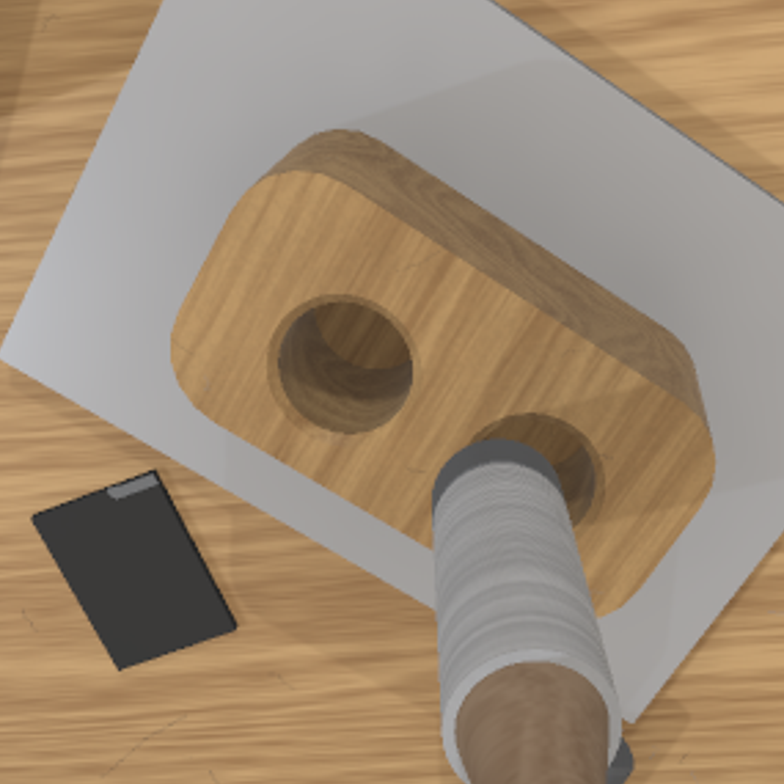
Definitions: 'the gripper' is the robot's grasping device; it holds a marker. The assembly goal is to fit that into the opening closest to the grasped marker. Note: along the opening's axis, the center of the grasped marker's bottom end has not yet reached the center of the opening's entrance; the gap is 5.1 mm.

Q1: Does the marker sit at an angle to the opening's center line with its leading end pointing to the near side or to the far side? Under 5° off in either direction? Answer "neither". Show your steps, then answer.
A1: If it were straight, the marker would be seen about 22° from end-on
It's seen about 21° from end-on
Its rear end leans 22 - 21 = 1° to the near side, so its leading end points to the far side
So: neither
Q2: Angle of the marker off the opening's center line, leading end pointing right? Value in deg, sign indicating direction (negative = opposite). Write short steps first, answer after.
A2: Leading end at (496, 499)
50 mm back along its center line: (522, 666)
If it were straight, that would be at (473, 669)
The difference has a component of 48.3 px right
At about 9.32 px/mm, that's 48.3 / 9.32 = 5.2 mm
Its rear end leans asin(5.2 / 50) = 6° that way, so its leading end points left
So: -6
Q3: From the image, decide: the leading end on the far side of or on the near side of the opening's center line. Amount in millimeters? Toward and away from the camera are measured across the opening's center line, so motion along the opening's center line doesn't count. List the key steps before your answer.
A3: Leading end at (496, 499), opening at (530, 485)
Gap along the axis ≈ 5.1 mm
Pushed straight in, it lands at (498, 486)
Its miss has a component of 3.6 px to the far side
Scale that way ≈ 6.72 px/mm
Offset = 3.6 / 6.72 = 0.5 mm
So: far side, 0.5 mm
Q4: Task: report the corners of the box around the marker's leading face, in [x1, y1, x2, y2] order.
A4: [439, 444, 554, 552]
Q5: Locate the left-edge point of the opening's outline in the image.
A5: (464, 478)
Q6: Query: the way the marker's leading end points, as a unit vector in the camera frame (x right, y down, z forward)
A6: [-0.08, -0.47, 0.88]
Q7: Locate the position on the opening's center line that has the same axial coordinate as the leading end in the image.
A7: (529, 499)
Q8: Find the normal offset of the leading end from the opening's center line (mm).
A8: 4.4 mm
